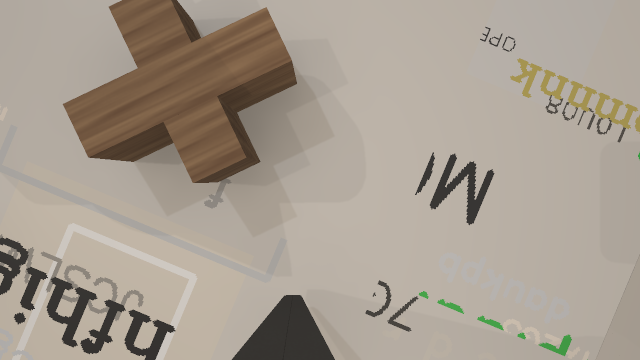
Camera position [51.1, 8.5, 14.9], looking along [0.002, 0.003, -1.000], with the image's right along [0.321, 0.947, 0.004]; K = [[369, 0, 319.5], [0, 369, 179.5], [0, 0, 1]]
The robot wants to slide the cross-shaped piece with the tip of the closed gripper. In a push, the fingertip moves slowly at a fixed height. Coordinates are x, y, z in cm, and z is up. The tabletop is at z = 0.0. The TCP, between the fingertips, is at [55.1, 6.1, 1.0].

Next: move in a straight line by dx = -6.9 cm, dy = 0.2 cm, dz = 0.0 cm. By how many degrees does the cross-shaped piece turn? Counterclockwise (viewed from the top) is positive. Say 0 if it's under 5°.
6
